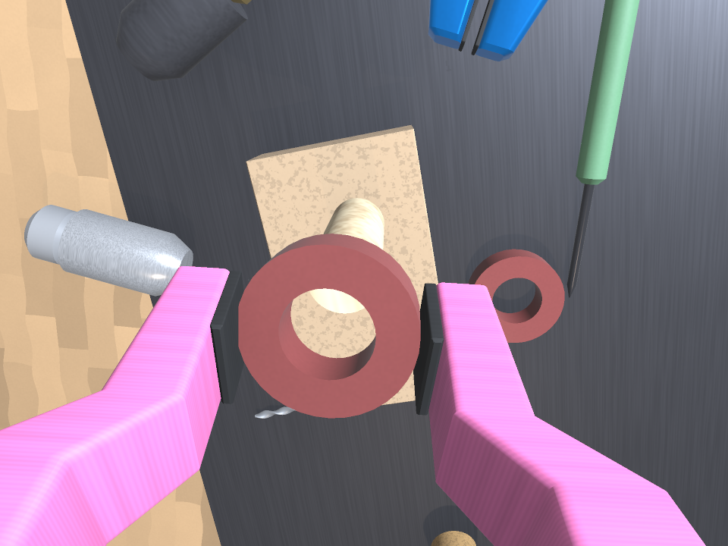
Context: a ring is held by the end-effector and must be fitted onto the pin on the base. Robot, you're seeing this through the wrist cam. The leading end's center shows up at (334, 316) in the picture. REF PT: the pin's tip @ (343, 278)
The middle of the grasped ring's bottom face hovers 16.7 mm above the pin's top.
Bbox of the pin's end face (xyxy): [306, 242, 381, 313]
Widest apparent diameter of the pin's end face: 75 px
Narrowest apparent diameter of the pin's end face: 70 px
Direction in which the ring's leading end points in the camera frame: [0.10, -0.28, 0.96]
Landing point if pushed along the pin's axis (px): (342, 286)
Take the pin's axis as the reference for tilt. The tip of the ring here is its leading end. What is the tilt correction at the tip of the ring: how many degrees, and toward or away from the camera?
2° toward the camera
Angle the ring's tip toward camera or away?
toward
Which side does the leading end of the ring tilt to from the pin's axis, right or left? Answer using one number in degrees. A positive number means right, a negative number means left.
4
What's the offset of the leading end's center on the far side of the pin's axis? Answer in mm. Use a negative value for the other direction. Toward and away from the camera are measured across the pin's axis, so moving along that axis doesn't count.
2
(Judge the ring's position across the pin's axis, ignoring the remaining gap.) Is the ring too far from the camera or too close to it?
Too far from the camera, by 2 mm.
